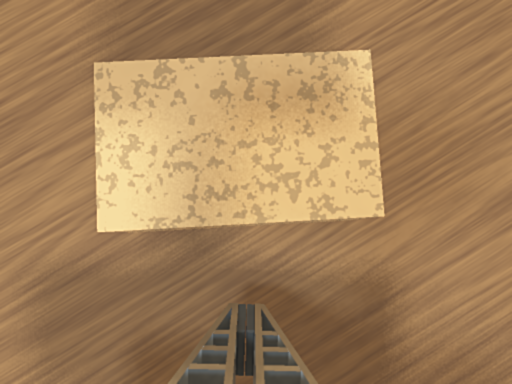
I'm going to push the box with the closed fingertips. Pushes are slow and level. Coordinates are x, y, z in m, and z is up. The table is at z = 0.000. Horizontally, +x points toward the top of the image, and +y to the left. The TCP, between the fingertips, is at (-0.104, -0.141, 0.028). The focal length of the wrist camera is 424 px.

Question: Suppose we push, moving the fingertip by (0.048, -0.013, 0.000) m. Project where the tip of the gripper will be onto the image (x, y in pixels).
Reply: (286, 170)

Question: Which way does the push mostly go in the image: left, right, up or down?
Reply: up

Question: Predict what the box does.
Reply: It slides, and turns counterclockwise by about 20° (seen from above).
